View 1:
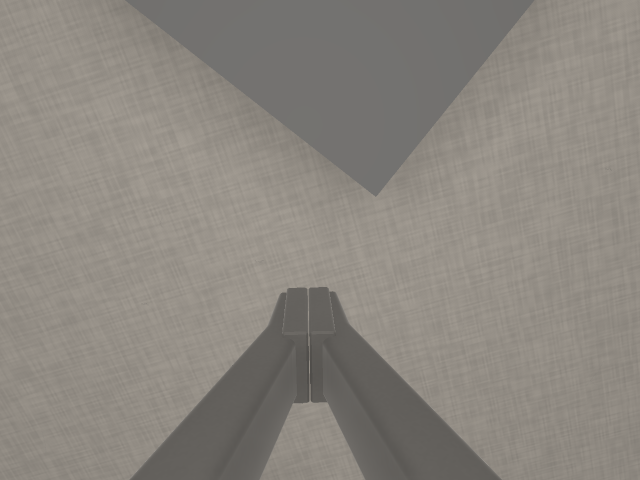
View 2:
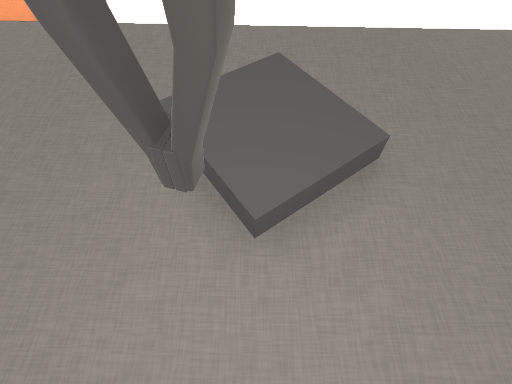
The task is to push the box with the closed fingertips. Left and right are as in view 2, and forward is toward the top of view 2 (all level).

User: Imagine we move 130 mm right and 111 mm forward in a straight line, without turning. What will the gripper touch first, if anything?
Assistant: Nothing
